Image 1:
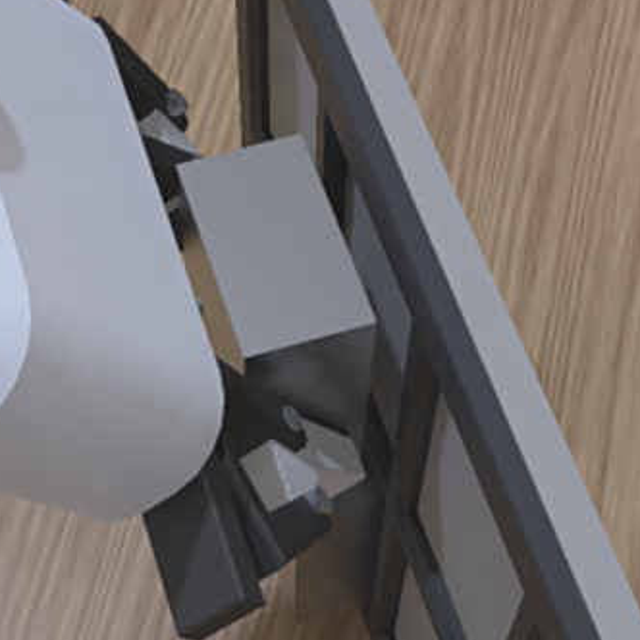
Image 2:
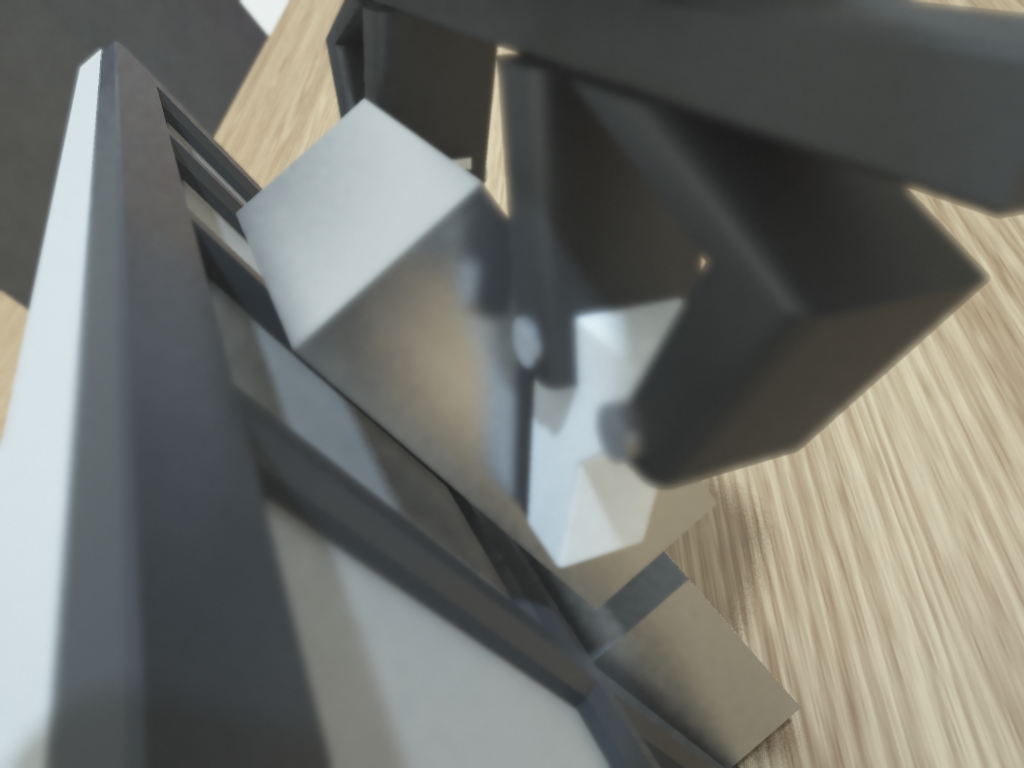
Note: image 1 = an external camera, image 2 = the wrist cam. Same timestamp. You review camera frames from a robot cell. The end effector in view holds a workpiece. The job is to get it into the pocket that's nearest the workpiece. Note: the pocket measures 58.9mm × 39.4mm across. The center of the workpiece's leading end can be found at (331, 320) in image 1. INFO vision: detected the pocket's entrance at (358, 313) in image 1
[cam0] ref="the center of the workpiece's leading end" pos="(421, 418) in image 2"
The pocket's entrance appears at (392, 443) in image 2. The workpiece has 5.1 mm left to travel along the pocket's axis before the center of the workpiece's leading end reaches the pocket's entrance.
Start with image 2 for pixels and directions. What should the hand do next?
It's lined up and straight, so guide it straight in.
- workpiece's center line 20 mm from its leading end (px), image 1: (223, 349)
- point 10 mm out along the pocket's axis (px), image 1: (304, 327)
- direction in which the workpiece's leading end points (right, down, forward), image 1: [0.96, -0.27, 0.11]
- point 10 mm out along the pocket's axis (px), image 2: (450, 393)
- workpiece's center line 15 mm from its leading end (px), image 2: (508, 341)
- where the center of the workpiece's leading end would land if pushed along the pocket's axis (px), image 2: (392, 443)
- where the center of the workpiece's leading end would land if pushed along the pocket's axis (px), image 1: (358, 313)
